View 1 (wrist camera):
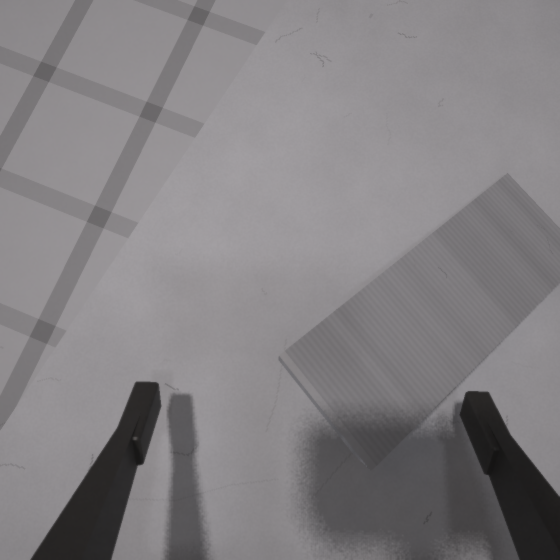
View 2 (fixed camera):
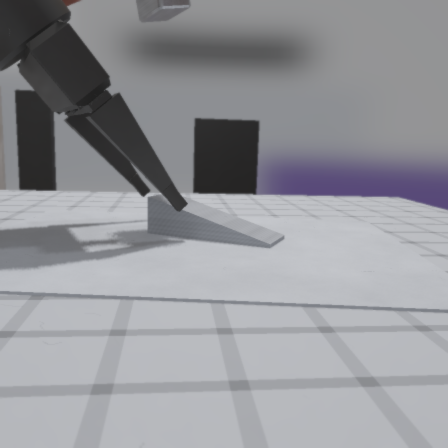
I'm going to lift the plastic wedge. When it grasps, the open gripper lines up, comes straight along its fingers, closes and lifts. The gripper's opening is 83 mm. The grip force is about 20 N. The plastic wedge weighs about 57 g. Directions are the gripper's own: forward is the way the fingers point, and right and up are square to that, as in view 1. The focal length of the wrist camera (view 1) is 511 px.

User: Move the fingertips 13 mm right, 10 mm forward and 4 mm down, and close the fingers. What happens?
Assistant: It slips out as the fingers close.

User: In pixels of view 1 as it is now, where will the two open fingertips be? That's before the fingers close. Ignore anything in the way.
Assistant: (214, 383) and (494, 391)
